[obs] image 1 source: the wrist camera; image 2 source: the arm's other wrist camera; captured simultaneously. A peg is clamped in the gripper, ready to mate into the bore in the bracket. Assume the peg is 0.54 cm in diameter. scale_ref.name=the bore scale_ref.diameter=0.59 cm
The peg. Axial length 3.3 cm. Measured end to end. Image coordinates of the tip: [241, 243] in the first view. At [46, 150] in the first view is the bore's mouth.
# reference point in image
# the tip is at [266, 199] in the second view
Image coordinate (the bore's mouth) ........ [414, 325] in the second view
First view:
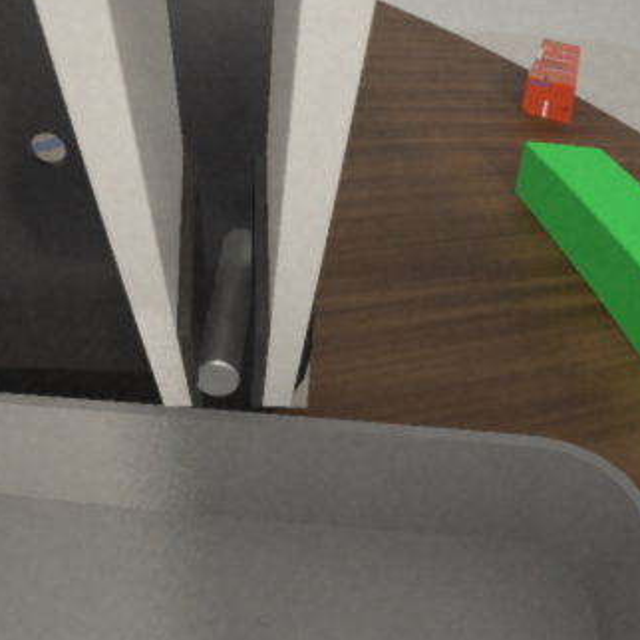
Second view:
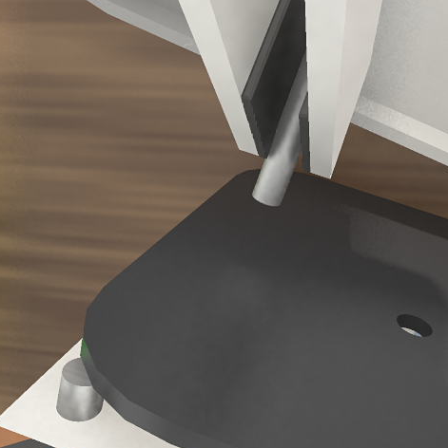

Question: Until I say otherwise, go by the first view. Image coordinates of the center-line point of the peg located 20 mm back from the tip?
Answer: [227, 317]
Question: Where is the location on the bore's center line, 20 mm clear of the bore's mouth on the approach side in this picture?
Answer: [14, 206]
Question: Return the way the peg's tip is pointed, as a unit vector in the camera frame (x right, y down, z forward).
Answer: [0.09, -0.69, 0.72]
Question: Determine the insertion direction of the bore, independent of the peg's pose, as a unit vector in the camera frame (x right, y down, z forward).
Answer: [0.00, -0.68, 0.73]
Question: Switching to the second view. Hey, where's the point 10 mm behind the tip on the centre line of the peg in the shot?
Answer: [285, 149]
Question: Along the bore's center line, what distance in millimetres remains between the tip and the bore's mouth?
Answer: 7 mm
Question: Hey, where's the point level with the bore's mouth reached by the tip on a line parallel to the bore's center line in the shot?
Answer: [256, 233]
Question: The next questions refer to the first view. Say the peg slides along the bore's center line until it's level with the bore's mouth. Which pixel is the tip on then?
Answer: [241, 223]
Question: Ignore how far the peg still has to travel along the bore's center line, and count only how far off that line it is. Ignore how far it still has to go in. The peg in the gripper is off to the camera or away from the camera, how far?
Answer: Away from the camera, 4 mm.
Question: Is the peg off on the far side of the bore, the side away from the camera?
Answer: Yes
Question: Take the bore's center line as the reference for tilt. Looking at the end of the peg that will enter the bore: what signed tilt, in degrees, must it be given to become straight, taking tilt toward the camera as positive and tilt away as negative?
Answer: -3°
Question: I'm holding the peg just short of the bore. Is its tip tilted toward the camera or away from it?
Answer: Toward the camera.
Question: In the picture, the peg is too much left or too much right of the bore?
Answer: Too much right
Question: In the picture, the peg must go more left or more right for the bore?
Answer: More left
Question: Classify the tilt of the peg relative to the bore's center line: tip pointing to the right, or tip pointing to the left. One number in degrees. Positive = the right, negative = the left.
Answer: 5
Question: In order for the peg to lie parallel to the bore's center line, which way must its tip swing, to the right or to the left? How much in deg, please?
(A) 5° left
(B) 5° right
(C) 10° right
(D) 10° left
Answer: A
